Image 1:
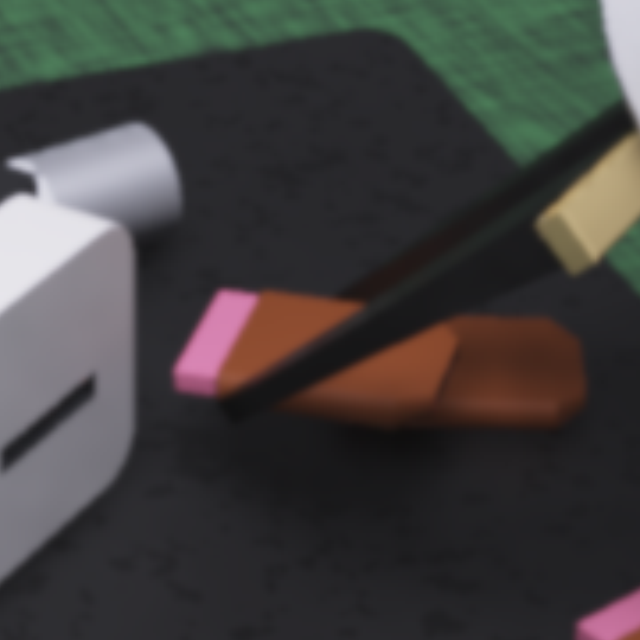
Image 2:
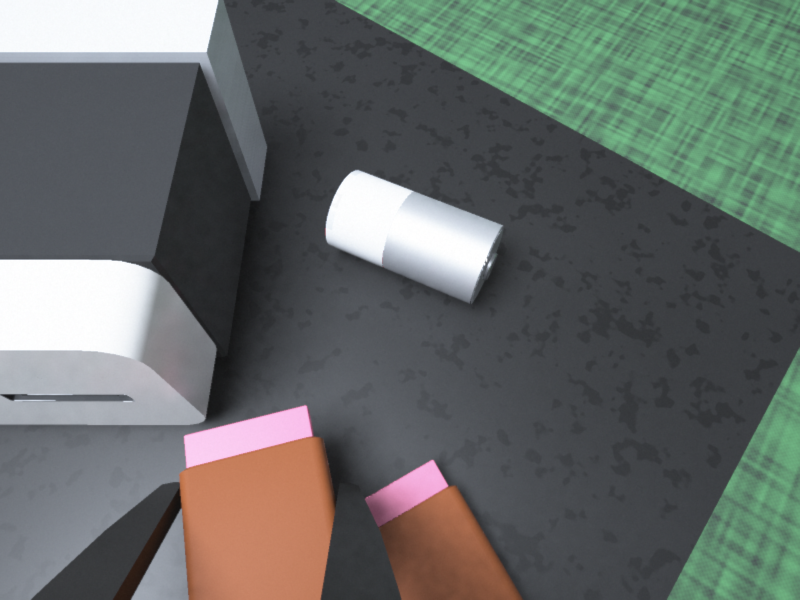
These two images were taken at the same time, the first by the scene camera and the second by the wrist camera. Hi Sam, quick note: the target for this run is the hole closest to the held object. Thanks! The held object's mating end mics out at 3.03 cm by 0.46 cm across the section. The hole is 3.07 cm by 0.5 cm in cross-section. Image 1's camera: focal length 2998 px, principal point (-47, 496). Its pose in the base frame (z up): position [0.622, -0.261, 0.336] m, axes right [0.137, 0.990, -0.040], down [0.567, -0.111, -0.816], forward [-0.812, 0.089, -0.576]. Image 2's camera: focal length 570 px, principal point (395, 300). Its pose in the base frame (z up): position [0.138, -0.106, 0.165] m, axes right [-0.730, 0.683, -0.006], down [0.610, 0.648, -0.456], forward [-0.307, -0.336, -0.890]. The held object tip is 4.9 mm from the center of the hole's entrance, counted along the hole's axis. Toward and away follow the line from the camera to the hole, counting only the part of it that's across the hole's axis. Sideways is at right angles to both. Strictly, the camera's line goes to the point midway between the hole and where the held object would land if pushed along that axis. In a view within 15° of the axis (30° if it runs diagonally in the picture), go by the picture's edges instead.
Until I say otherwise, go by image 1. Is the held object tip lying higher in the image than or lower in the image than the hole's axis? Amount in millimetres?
higher, 23.9 mm
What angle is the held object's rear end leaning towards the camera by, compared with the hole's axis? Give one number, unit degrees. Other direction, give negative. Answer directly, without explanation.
-11
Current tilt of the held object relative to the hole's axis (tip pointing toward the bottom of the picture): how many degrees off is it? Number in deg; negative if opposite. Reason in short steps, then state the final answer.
Tip at (198, 339)
30 mm back along its center line: (349, 361)
If it were straight, that would be at (333, 384)
The difference has a component of 27.9 px toward the top of the picture
At about 5.3 px/mm, that's 27.9 / 5.3 = 5.3 mm
Its rear end leans asin(5.3 / 30) = 10° that way, so its tip points toward the bottom of the picture
=> +10
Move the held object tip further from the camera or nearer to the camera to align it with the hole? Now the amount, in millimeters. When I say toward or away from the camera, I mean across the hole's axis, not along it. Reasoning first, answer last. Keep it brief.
Image 1: tip at (198, 339), hole at (48, 422)
Image 2: tip at (248, 422), hole at (68, 397)
Let g be the gap along the axis, d the offset away from image 1's camera, and s the offset downward in image 1
s ≈ -23.9 mm
In image 1 it looks 21.8 mm out along the axis: 0.88 g + 0.48 d + 0.01 s = 21.8
In image 2 it looks 40.0 mm across the axis (right is positive): 0.99 d - 0.12 s = 40.0
Solving: g = 4.6 mm, d = 37.5 mm
=> nearer, 37.5 mm
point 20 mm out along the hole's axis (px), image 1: (140, 455)
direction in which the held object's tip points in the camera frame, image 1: [-0.93, -0.16, 0.32]
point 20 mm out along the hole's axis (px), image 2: (44, 481)
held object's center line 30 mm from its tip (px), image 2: (265, 549)
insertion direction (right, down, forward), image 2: [0.01, -0.89, 0.46]
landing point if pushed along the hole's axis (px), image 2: (250, 403)
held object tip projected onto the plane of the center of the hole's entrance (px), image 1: (176, 332)
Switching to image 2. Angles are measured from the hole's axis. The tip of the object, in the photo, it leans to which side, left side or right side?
left
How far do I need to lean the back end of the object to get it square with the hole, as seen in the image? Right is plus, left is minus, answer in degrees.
-13°
